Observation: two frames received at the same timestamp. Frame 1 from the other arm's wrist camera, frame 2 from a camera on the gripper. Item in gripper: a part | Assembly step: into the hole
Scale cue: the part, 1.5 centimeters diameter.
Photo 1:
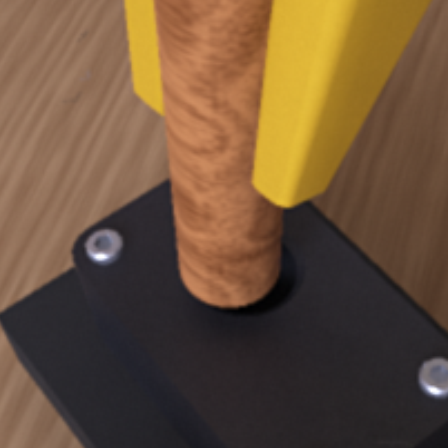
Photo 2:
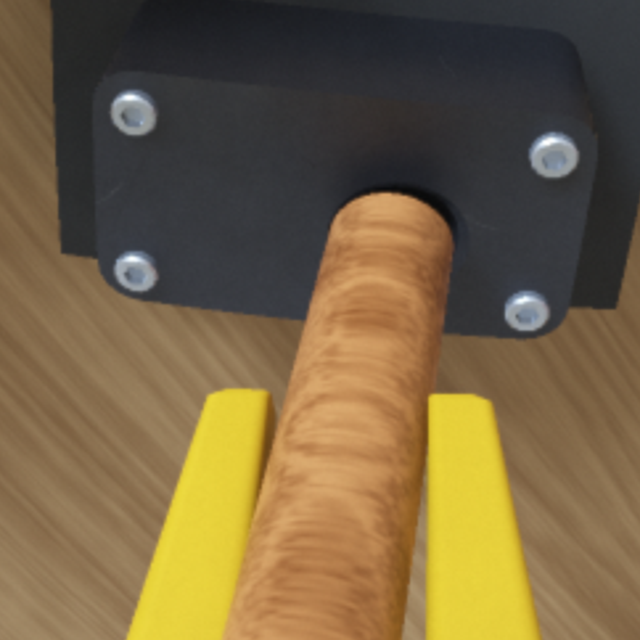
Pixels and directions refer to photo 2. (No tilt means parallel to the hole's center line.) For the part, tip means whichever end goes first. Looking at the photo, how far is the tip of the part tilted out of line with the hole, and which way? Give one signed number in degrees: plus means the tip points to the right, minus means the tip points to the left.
4.4°
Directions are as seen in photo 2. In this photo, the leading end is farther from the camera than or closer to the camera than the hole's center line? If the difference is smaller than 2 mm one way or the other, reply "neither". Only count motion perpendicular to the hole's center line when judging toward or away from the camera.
closer
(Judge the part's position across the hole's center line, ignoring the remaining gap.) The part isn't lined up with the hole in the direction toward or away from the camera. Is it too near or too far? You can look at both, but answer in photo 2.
Too near
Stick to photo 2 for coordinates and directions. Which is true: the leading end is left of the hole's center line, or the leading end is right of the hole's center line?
left
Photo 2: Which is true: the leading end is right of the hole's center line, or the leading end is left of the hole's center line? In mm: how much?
left, 0.8 mm
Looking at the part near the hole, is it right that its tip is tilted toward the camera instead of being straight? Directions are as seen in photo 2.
Yes
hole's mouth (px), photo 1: [248, 267]
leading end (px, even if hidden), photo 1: [229, 266]
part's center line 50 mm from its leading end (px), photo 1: [223, 20]
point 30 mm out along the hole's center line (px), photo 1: [230, 138]
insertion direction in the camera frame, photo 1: [0.05, 0.56, 0.83]
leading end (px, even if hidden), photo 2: [391, 239]
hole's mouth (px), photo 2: [398, 241]
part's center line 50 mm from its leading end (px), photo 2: [328, 560]
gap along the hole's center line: 4.8 mm
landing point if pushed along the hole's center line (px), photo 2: [393, 217]
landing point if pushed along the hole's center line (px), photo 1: [232, 284]
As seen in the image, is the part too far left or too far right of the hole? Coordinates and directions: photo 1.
Too far left
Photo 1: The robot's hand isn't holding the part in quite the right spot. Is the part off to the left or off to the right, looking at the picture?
It's off to the left.
